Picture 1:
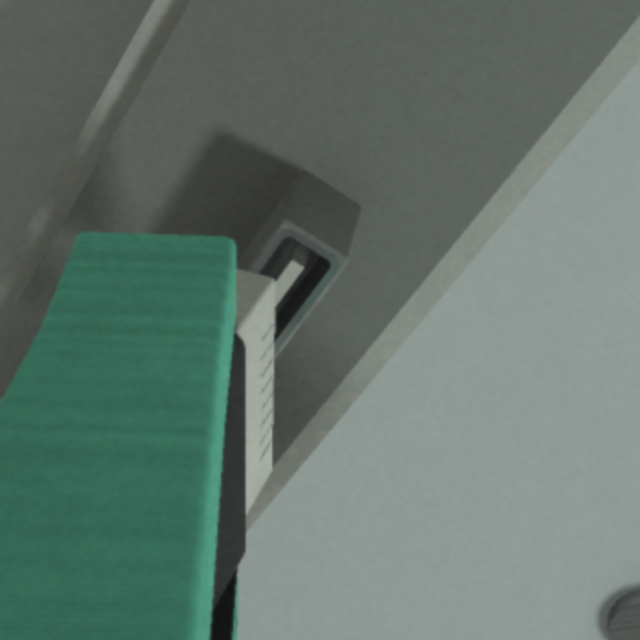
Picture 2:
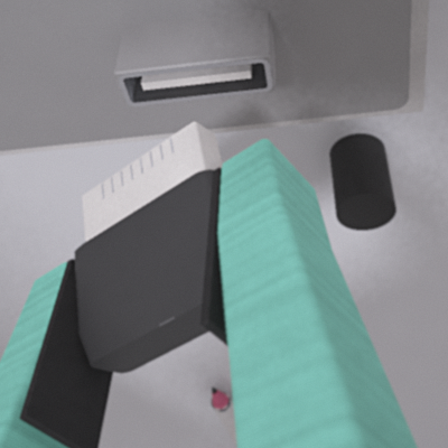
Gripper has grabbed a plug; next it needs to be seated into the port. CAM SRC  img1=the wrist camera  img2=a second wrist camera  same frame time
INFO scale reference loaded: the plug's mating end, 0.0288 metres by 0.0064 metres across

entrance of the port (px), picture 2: (195, 83)
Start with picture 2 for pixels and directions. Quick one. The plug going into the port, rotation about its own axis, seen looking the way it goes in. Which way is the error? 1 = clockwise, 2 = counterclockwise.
2
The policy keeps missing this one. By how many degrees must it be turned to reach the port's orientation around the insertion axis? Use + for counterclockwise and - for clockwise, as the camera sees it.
-28°
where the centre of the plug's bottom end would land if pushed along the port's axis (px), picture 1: (281, 282)
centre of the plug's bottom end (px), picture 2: (147, 165)
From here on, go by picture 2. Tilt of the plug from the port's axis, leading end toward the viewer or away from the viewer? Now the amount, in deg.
4 degrees toward
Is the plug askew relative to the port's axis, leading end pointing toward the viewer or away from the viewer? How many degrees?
4 degrees toward
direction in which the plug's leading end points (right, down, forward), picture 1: [0.35, -0.55, 0.76]
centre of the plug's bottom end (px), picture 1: (248, 374)
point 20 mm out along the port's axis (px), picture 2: (190, 153)
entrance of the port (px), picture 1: (252, 327)
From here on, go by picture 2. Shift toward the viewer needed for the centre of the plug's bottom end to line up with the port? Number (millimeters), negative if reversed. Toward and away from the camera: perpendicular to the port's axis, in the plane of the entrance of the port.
2.9
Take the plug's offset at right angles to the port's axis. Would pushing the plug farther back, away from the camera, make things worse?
Yes
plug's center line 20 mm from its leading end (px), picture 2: (160, 258)
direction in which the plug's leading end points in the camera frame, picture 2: [-0.21, -0.78, 0.59]
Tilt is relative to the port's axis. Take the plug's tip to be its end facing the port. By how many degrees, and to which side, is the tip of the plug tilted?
12° to the left
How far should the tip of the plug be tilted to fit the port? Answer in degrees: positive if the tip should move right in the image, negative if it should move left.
+12°
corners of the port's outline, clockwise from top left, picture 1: (286, 233), (333, 263), (221, 412), (177, 387)
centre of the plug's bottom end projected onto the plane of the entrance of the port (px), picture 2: (157, 89)
